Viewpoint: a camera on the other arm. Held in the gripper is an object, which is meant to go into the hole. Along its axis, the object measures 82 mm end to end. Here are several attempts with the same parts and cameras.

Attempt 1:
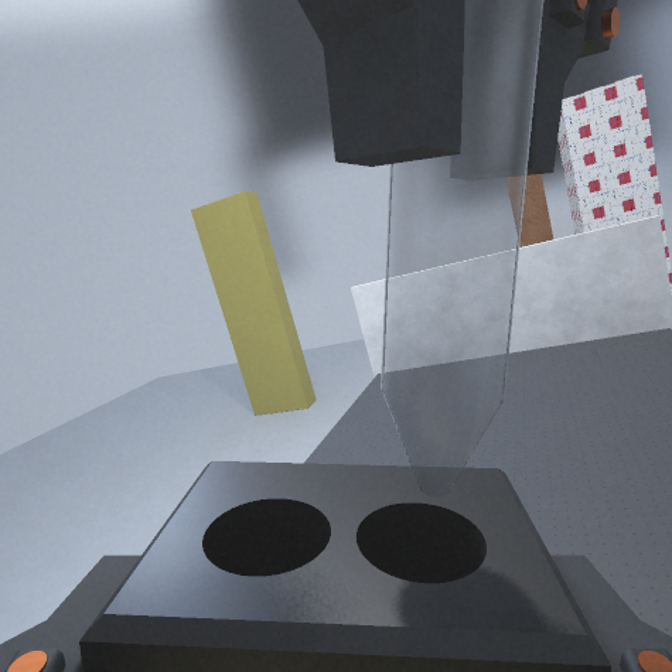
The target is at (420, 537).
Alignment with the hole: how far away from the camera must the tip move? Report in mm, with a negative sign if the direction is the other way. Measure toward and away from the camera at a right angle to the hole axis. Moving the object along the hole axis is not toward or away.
0.5
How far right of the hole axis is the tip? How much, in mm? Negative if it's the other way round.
2.2
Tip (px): (434, 489)
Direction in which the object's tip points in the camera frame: [-0.03, 0.98, 0.21]

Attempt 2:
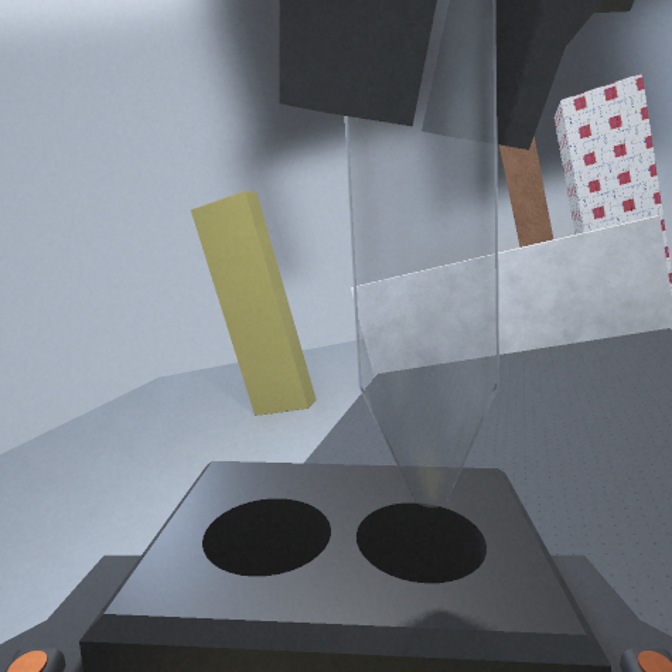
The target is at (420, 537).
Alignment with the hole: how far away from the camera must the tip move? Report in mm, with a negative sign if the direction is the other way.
11.6
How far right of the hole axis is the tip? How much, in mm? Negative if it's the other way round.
1.5
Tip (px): (431, 499)
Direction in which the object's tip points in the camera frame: [0.05, 0.99, 0.14]

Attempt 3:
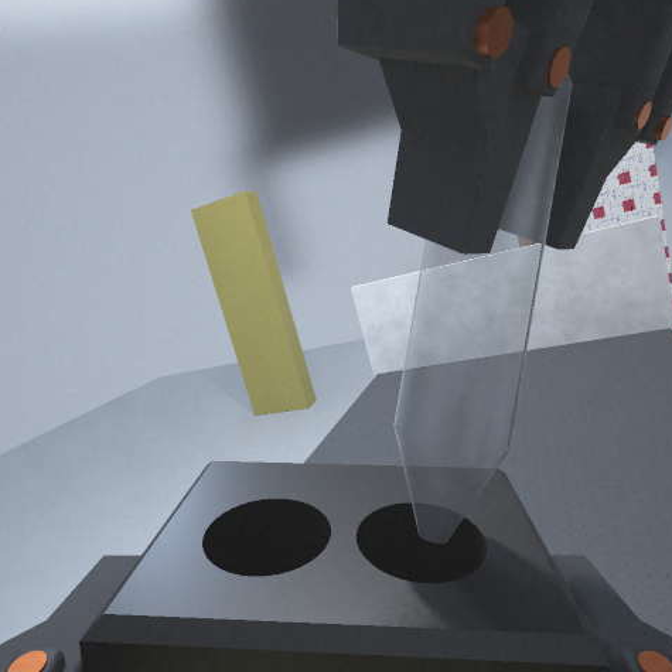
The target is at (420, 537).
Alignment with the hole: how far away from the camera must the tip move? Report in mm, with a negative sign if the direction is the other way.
1.5
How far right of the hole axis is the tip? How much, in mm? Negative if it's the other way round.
2.3
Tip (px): (433, 537)
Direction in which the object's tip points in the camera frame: [-0.17, 0.99, 0.00]

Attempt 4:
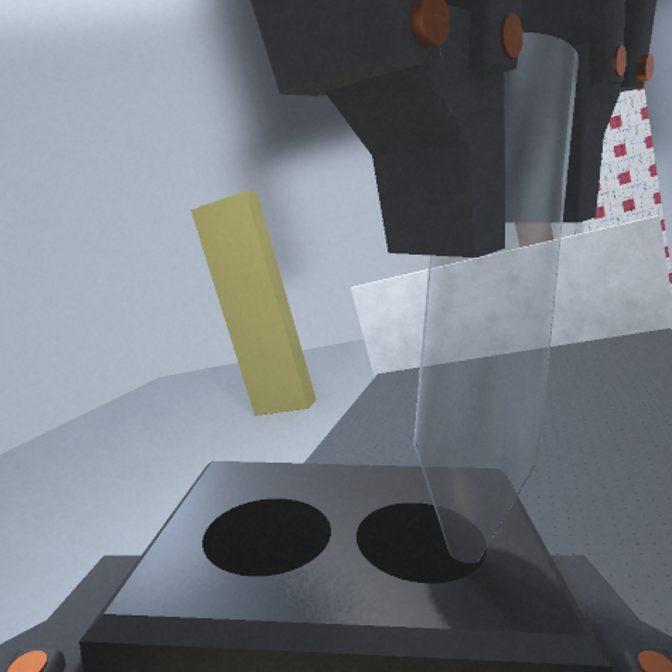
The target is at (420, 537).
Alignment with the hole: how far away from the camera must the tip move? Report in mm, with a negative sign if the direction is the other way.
4.0
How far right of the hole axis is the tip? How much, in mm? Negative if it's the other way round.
7.9
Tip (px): (464, 555)
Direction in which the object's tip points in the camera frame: [-0.08, 1.00, 0.05]

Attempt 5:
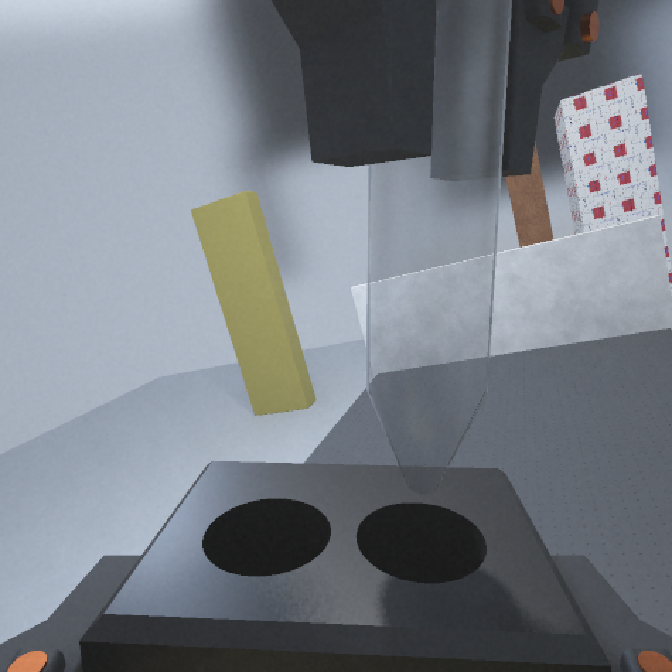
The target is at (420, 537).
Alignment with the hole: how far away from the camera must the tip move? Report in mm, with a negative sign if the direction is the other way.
0.0
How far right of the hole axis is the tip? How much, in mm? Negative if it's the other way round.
0.0
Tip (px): (422, 486)
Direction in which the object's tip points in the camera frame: [0.00, 0.98, 0.20]

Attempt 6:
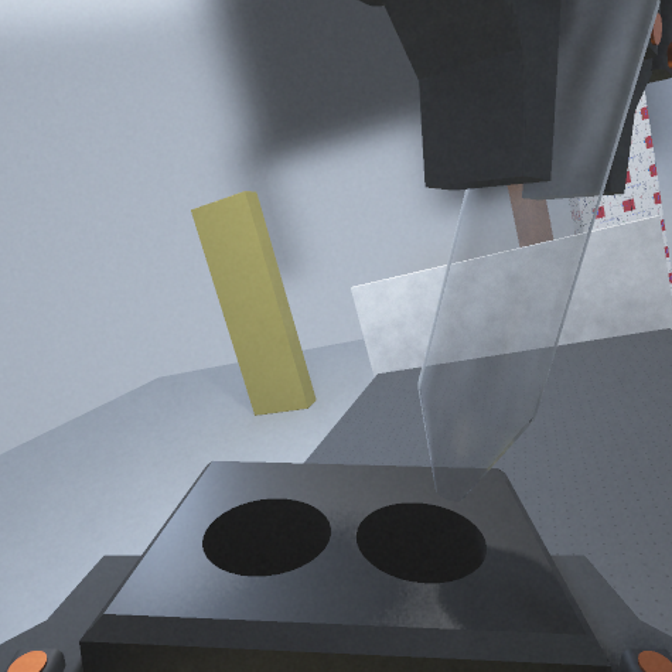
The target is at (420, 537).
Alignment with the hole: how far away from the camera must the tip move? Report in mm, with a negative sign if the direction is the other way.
-2.2
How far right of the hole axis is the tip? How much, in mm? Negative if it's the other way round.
4.9
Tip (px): (449, 493)
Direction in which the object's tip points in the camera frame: [-0.20, 0.96, 0.19]

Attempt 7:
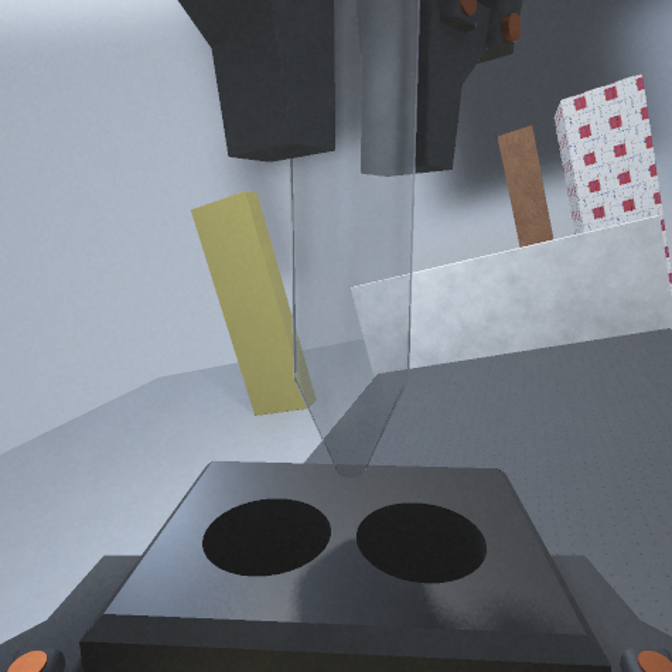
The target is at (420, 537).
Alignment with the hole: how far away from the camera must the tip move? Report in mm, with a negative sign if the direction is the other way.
-2.3
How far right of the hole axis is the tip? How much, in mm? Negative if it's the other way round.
-13.0
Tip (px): (350, 471)
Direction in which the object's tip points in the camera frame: [0.00, 0.98, 0.20]

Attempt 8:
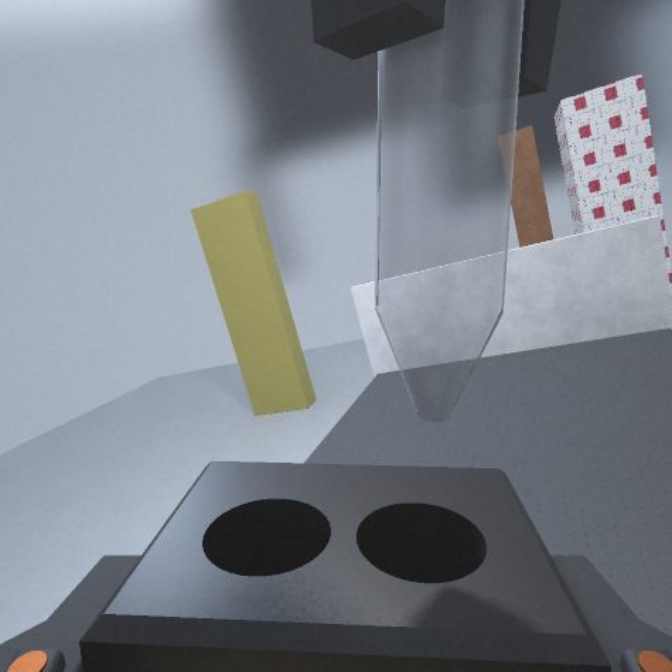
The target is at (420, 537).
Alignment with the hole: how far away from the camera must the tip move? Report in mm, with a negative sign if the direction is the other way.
1.2
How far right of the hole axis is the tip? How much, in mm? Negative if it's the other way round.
1.5
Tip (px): (433, 416)
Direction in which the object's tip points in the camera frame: [0.00, 0.98, 0.20]
